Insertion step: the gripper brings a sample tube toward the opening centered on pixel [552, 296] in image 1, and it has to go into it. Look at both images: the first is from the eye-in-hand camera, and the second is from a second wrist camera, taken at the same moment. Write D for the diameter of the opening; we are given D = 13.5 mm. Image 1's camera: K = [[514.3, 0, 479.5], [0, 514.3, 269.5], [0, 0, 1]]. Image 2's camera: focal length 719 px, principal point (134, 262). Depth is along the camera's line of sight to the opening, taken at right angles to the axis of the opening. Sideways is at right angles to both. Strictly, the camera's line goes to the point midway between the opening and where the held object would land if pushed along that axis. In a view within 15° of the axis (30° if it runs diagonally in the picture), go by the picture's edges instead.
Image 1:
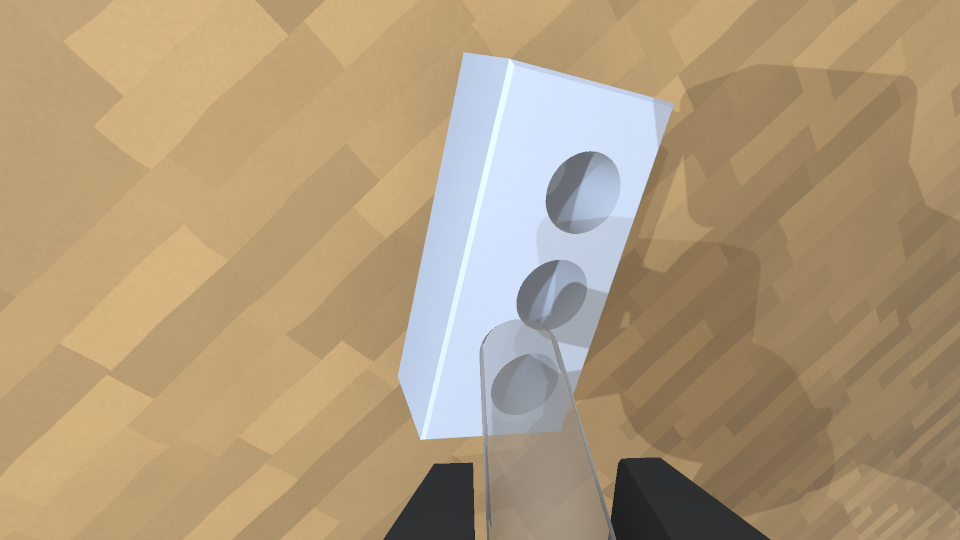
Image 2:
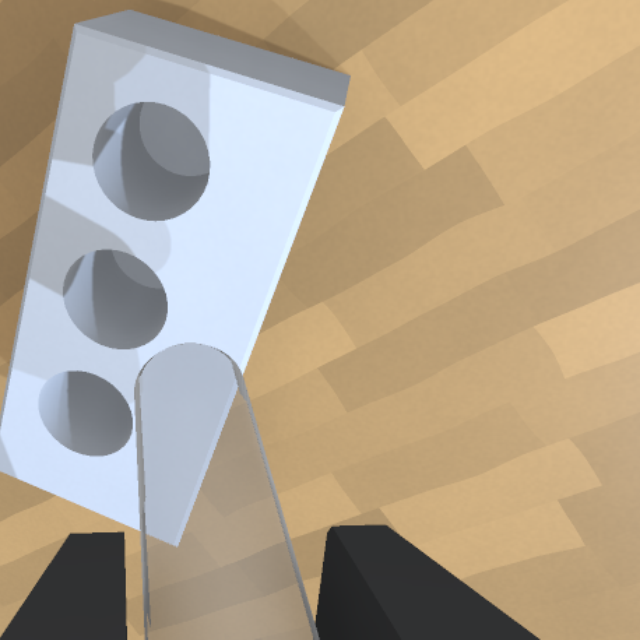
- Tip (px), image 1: (518, 350)
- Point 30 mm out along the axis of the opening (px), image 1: (666, 406)
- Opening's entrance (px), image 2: (114, 300)
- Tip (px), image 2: (188, 385)
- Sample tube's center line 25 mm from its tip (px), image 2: (222, 592)
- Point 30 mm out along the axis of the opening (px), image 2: (1, 452)
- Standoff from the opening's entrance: 14 mm
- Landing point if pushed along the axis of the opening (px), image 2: (215, 321)
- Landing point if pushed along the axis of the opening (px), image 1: (483, 304)
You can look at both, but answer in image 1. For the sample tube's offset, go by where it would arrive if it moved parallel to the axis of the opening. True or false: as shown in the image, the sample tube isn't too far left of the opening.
False
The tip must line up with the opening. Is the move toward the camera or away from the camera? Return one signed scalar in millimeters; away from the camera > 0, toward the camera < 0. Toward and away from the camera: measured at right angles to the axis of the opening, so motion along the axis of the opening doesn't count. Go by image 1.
8
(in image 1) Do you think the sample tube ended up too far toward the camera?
Yes
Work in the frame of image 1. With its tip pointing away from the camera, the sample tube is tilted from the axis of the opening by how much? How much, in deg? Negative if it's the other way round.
12
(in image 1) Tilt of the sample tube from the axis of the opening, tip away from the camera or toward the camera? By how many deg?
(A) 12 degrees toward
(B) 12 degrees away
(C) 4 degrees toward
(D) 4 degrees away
B
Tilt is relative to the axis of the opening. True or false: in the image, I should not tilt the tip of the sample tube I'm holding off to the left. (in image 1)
False
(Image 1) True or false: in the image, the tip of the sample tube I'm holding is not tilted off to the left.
True
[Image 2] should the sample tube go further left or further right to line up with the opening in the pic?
further left
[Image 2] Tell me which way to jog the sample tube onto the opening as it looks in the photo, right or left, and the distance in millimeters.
Left, 12 millimeters
